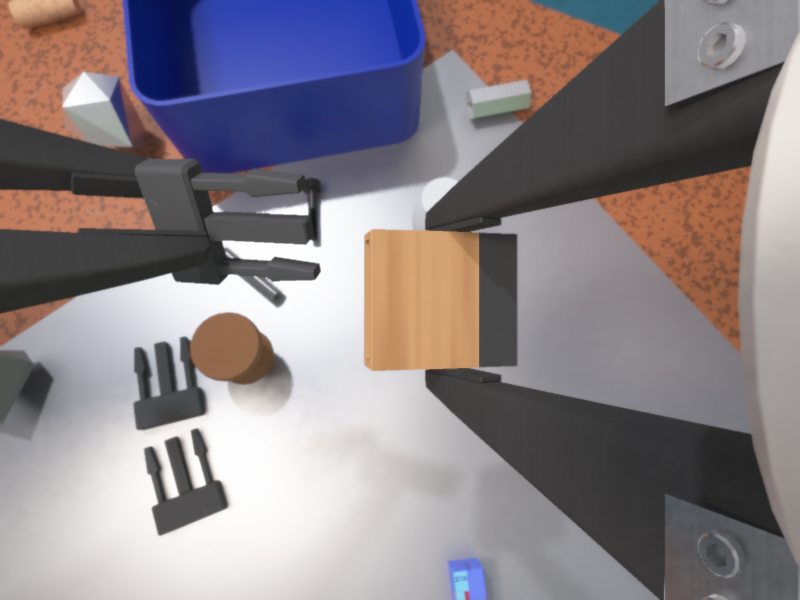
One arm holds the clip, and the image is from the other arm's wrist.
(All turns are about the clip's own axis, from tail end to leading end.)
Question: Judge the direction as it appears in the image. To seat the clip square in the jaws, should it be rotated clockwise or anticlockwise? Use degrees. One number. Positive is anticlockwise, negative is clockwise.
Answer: 30.4
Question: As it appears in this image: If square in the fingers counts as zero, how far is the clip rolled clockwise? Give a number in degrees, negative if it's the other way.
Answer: 30.4
